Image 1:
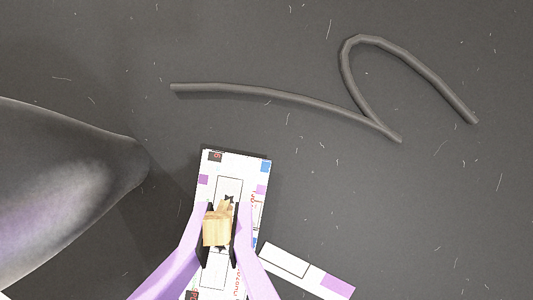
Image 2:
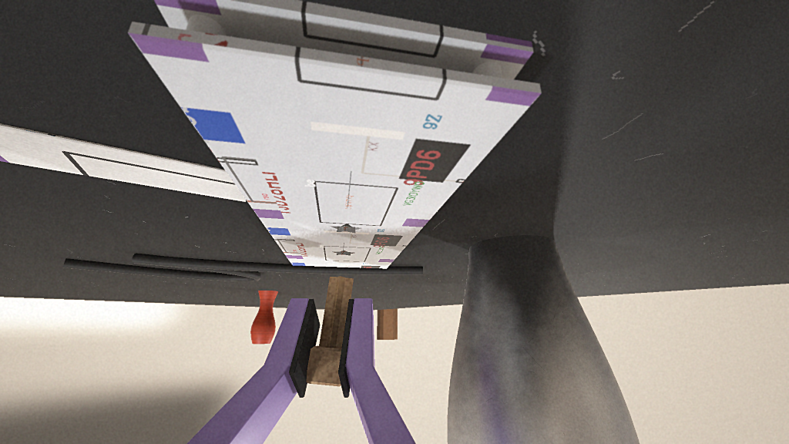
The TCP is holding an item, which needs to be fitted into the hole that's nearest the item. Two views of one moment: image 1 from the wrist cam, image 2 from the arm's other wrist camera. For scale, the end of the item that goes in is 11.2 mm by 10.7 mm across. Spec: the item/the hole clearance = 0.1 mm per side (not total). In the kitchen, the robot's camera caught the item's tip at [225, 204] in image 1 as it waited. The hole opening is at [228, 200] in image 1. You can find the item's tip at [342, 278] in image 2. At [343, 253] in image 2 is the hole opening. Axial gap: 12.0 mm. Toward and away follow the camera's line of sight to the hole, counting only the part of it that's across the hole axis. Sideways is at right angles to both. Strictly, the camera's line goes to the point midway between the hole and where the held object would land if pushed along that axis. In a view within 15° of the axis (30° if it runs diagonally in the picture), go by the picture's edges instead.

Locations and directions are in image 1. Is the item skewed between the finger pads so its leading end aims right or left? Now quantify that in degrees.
left, 4.9°
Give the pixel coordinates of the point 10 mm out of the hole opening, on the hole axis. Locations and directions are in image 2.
[342, 273]
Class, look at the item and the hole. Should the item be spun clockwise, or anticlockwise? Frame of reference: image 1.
clockwise
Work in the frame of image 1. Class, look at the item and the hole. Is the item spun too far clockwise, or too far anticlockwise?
anticlockwise
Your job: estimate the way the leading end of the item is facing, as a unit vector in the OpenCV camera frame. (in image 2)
[0.09, -0.94, 0.34]
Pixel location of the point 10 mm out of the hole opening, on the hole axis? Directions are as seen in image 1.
[226, 204]
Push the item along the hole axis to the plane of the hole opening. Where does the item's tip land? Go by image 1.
[228, 199]
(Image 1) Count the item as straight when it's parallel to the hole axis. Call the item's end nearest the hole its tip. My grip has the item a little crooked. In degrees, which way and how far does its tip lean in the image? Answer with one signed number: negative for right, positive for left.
4.6°
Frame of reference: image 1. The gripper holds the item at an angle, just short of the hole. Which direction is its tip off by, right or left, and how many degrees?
Left, 4.6 degrees
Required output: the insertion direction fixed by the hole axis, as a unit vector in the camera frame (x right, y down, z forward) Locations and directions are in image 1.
[0.00, -0.07, 1.00]
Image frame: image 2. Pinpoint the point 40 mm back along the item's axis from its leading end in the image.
[328, 371]
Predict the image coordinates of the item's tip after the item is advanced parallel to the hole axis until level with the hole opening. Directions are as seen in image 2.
[343, 253]
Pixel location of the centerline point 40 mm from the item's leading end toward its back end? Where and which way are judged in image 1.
[217, 229]
